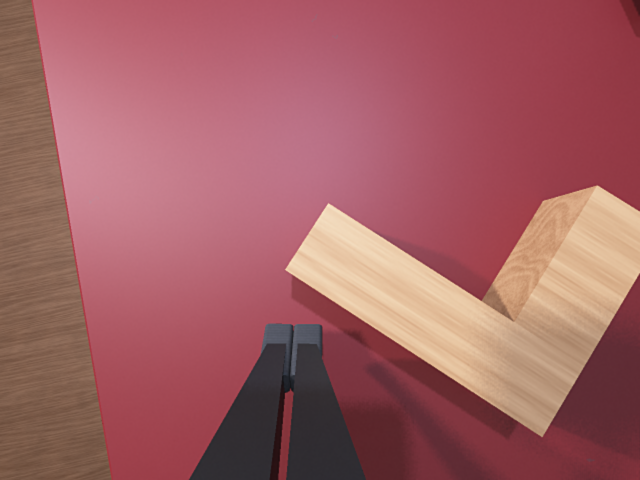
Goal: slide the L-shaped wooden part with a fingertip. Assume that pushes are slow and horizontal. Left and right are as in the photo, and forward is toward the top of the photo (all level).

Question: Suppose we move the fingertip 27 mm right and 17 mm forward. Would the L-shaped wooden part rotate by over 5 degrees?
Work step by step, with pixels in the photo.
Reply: The push goes from [294, 332] to [365, 286].
In the photo, it goes mostly right.
The center of mass is at [470, 298]. Projected to the push's height, it's at [481, 300].
The push's line passes above the center of mass.
Pushing right, above the center of mass, turns it clockwise.
Answer: Yes

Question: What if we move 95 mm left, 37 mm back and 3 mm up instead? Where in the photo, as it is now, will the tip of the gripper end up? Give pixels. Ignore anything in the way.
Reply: [28, 438]

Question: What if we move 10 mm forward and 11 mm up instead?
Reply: [292, 310]

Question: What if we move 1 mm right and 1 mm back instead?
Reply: [297, 335]
